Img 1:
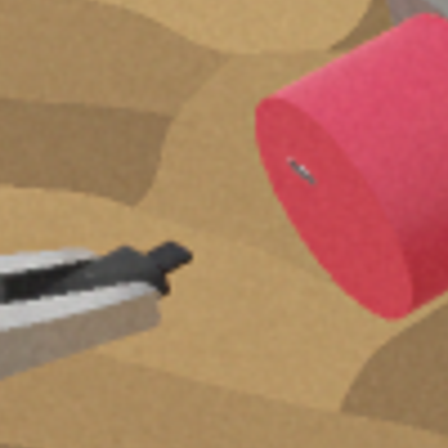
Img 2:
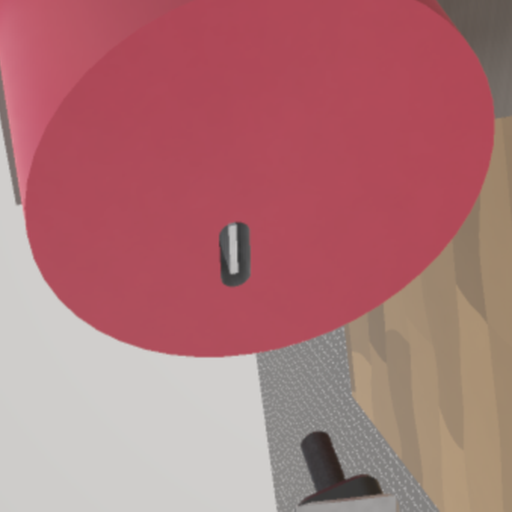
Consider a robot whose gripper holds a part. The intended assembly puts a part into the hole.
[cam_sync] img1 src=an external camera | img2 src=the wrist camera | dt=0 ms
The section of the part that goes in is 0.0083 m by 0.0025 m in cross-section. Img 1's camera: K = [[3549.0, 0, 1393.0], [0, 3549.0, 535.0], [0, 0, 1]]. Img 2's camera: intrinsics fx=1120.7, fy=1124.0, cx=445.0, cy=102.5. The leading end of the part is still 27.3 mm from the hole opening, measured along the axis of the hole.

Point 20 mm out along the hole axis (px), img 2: (288, 405)
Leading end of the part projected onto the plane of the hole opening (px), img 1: (307, 178)

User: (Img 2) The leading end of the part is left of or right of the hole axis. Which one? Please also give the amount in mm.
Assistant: Right, 1.0 mm
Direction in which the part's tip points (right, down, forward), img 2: [-0.38, -0.57, 0.73]

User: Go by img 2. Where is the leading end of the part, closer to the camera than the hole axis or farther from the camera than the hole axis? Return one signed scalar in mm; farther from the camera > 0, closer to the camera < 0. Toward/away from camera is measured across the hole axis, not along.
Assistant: -1.3

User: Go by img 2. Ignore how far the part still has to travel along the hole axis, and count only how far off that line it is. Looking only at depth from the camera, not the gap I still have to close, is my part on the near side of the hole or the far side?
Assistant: It's on the near side.
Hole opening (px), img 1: (302, 172)

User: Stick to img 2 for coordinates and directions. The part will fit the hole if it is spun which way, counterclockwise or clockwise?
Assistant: clockwise
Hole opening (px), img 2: (235, 255)
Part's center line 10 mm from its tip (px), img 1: (134, 275)
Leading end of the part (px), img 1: (182, 249)

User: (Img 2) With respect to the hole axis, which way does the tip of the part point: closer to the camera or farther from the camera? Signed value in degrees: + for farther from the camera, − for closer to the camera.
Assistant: 0.0
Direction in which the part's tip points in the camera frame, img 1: [0.69, -0.52, 0.51]
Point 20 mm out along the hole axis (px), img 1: (210, 223)
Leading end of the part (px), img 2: (321, 458)
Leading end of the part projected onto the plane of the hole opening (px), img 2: (241, 243)
